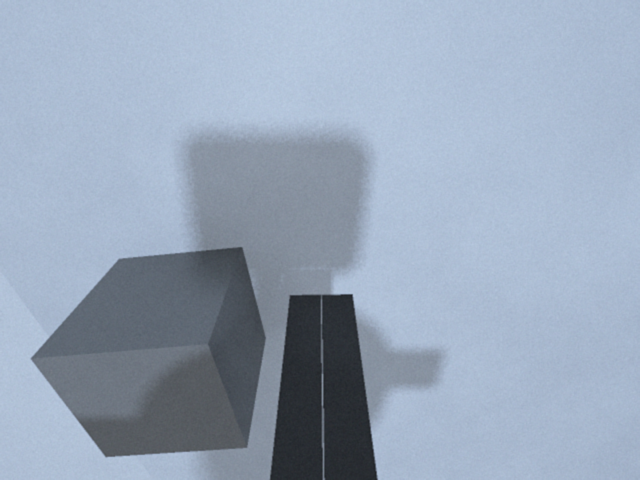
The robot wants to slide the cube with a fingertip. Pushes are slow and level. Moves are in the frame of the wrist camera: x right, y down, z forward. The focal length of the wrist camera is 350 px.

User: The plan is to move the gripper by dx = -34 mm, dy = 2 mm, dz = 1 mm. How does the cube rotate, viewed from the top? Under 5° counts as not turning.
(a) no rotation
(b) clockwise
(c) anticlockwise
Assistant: c
